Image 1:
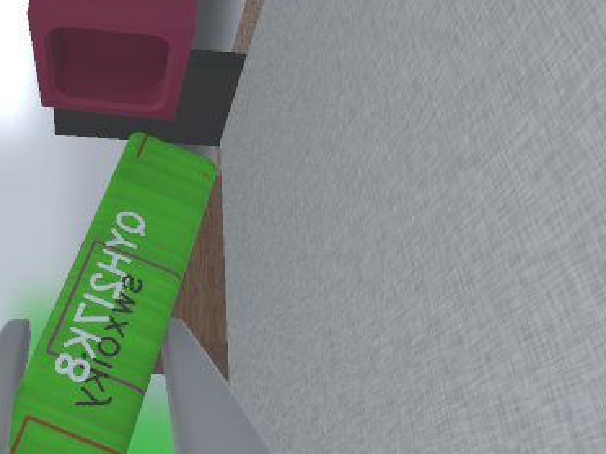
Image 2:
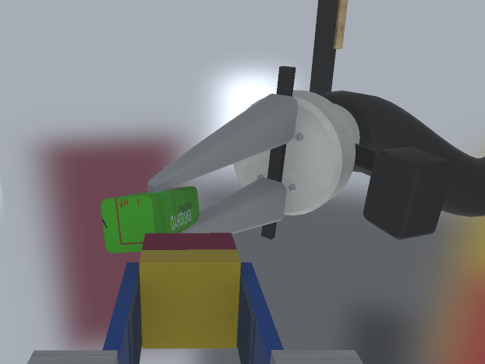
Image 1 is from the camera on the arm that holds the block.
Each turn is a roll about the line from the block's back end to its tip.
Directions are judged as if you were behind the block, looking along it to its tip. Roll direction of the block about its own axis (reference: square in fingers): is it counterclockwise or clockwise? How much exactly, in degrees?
11.8° clockwise
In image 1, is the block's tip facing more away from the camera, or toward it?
away
